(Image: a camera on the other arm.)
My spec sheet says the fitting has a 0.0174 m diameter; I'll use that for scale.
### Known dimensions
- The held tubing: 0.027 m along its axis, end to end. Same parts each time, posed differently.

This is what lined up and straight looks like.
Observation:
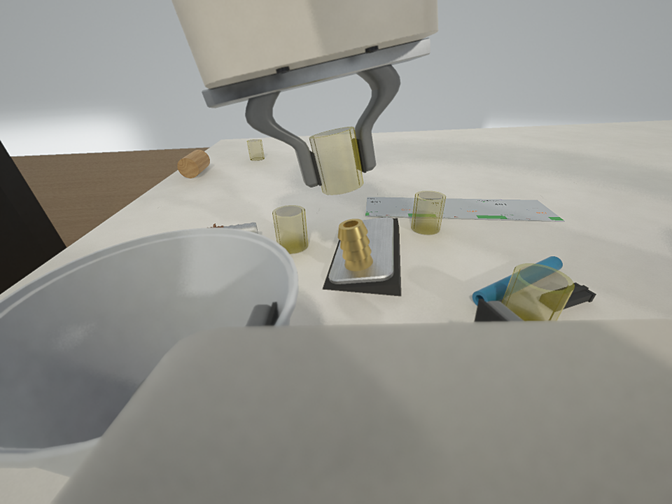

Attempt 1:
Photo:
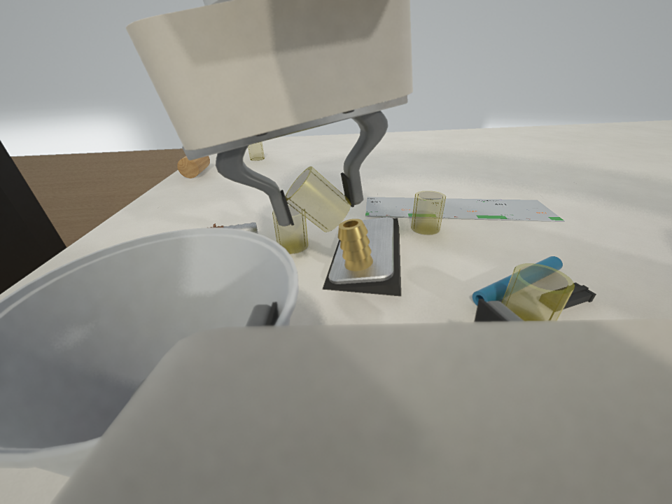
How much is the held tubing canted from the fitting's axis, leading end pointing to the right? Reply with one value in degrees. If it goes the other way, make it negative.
34

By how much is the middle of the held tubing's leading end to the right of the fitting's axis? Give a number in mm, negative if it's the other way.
-6.4

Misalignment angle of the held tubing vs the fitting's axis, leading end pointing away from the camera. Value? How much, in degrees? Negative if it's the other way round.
5

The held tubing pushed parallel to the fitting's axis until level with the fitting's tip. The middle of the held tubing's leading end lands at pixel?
(339, 227)

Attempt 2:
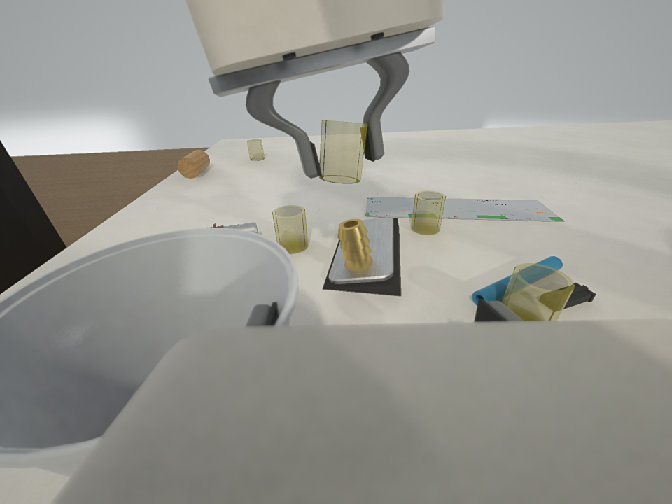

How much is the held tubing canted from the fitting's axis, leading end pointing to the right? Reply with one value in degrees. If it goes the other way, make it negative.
-17

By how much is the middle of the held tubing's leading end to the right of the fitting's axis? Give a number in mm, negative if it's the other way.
-0.7

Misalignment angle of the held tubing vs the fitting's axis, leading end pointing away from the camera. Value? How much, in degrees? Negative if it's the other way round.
-3

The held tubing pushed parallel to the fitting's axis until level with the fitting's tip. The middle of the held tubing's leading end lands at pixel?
(349, 222)

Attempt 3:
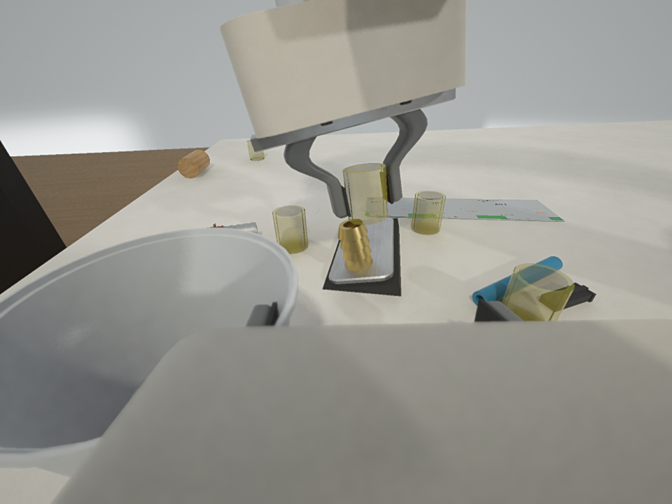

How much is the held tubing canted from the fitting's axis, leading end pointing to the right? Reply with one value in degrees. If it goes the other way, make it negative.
-5

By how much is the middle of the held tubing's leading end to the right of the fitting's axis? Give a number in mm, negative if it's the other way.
10.1

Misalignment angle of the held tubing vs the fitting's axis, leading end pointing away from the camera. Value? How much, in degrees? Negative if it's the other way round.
-2

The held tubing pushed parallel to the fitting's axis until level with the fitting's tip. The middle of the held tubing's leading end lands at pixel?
(368, 219)
